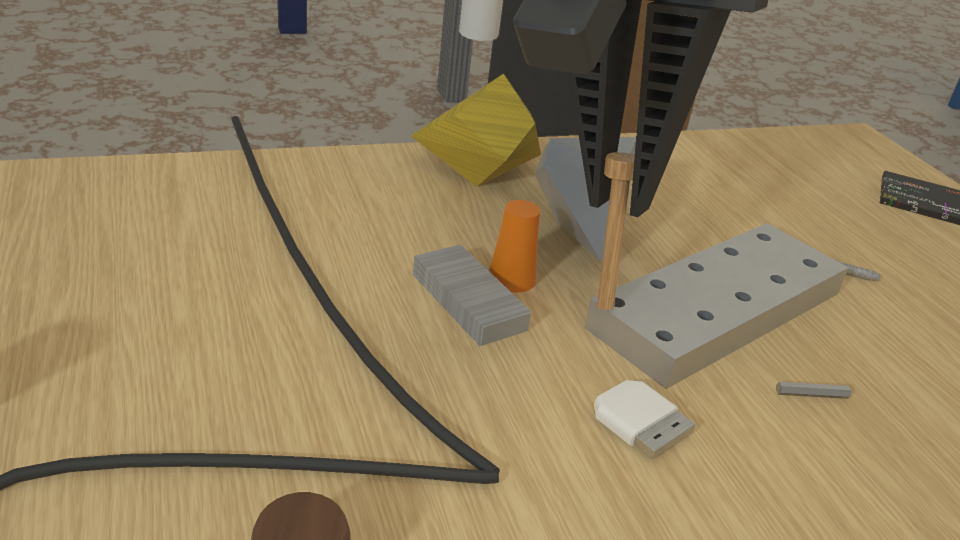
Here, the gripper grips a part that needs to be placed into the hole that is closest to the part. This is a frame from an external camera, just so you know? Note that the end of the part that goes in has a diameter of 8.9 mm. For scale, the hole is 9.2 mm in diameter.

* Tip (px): [605, 306]
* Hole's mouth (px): [616, 302]
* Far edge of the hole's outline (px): [617, 297]
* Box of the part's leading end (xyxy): [597, 303, 613, 310]
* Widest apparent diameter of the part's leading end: 15 px
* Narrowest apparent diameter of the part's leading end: 7 px
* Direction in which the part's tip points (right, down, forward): [-0.05, 0.91, 0.41]
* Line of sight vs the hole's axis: 56 degrees
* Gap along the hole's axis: 2 mm
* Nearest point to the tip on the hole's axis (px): [617, 299]
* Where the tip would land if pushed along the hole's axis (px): [604, 310]
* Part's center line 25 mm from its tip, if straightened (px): [614, 267]
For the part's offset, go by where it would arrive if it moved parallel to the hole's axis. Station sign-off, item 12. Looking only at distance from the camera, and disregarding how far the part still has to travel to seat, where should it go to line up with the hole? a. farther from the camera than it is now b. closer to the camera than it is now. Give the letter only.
a
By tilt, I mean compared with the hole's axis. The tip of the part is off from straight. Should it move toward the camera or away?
away
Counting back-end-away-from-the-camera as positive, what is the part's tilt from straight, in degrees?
8 degrees
